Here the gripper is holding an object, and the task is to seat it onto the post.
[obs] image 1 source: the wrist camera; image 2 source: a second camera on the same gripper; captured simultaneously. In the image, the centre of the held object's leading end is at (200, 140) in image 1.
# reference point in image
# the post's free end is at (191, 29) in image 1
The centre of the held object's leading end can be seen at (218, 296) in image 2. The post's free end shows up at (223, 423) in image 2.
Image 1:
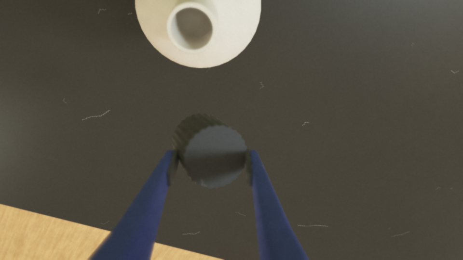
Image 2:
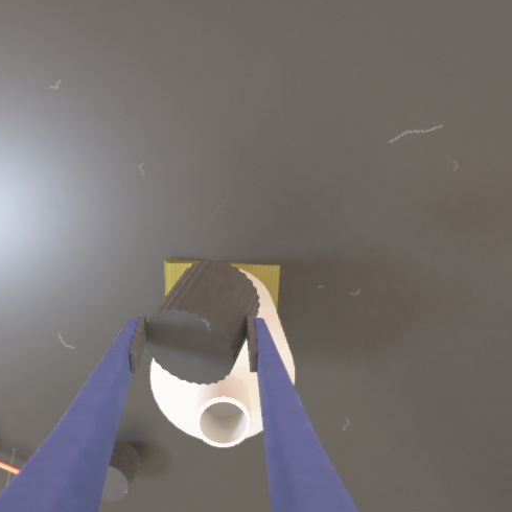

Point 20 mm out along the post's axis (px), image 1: (185, 49)
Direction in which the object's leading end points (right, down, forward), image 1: [-0.34, -0.24, 0.91]
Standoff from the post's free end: 7 mm
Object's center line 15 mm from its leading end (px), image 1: (210, 151)
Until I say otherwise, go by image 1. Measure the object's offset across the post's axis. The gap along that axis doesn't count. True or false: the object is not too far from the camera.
False
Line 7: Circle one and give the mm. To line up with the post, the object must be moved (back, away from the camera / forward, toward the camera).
Forward, toward the camera, 42 mm
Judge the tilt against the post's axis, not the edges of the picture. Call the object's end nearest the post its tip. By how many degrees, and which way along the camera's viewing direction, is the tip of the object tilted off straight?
23° away from the camera
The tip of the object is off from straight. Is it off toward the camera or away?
away
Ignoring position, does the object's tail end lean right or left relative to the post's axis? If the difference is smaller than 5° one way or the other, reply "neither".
Right
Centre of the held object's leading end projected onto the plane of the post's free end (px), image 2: (218, 289)
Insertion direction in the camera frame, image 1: [0.00, -0.56, 0.83]
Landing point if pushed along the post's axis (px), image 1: (201, 131)
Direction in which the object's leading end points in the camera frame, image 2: [0.34, -0.56, 0.76]
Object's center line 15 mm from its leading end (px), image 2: (198, 330)
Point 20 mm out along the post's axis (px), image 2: (223, 464)
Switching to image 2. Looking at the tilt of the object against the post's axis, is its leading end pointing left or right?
Right
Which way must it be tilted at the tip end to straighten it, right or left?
left
